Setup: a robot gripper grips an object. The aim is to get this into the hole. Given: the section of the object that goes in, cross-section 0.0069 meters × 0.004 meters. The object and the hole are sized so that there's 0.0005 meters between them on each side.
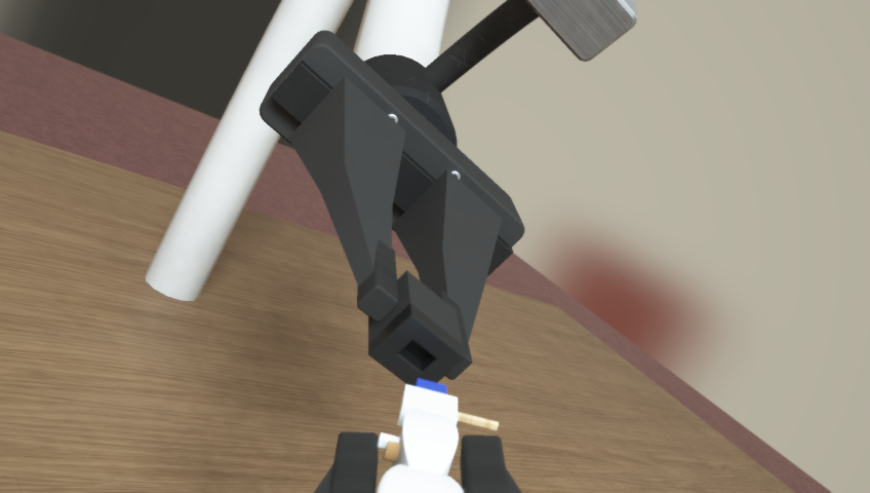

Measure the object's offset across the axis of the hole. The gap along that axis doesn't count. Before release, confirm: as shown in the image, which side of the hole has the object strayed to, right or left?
Right

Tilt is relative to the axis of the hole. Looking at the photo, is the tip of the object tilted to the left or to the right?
To the right.

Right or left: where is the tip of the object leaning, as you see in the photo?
right

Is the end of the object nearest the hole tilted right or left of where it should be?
right

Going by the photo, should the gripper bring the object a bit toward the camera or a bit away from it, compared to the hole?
A bit toward the camera, 2.2 mm.

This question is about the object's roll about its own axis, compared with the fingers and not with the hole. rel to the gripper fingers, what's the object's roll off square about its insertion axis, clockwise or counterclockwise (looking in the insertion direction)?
clockwise

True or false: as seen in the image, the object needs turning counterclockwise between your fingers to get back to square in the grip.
True

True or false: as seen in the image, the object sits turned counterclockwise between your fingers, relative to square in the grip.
False

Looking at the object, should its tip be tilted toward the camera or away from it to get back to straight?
toward

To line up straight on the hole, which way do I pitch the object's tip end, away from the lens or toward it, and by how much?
Toward the lens, 7°

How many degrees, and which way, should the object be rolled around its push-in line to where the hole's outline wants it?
29° clockwise.
